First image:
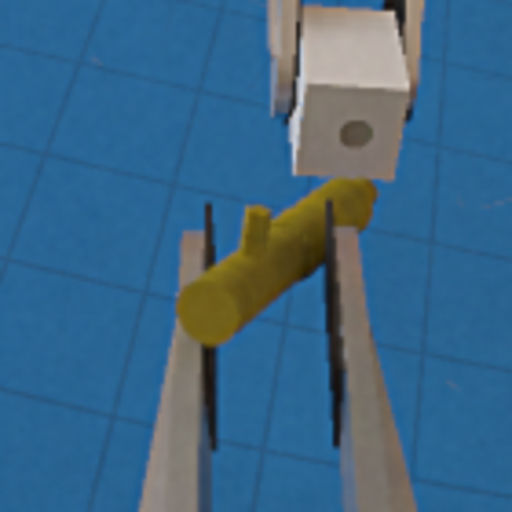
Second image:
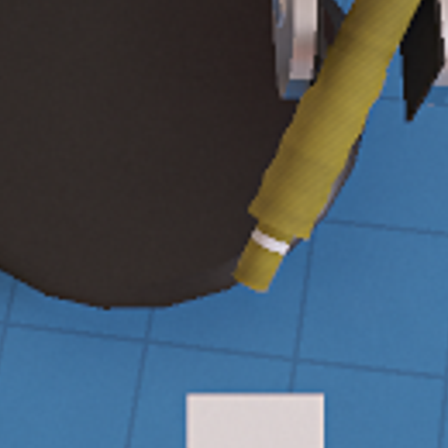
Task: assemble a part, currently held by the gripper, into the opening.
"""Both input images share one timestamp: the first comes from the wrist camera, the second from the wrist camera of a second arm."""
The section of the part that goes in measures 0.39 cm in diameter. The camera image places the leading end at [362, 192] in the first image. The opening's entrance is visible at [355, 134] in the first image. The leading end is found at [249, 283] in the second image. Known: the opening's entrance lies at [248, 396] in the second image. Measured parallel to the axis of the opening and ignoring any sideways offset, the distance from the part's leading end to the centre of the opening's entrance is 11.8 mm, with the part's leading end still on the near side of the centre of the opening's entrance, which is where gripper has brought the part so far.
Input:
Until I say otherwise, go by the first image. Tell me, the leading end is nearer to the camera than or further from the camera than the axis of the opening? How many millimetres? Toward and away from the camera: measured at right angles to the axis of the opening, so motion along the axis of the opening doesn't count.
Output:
0 mm
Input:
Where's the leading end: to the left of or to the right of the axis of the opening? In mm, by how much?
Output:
0 mm
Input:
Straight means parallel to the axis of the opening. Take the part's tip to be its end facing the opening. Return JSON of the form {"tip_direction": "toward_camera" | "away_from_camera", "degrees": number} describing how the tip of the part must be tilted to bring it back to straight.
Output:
{"tip_direction": "toward_camera", "degrees": 27}
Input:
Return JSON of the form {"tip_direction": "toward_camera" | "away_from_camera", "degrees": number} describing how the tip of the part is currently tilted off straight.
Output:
{"tip_direction": "away_from_camera", "degrees": 27}
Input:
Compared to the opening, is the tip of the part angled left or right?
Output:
Right.
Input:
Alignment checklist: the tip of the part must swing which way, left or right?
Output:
left
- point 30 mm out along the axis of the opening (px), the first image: [376, 296]
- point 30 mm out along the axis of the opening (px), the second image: [249, 115]
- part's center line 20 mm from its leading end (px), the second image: [333, 111]
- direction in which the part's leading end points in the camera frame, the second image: [-0.42, 0.87, 0.26]
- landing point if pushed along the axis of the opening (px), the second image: [249, 396]
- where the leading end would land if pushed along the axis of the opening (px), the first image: [355, 134]
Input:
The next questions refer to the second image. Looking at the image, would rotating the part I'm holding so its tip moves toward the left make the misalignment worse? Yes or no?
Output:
Yes
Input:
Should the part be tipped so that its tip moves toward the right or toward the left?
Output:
Its tip should move toward the right.
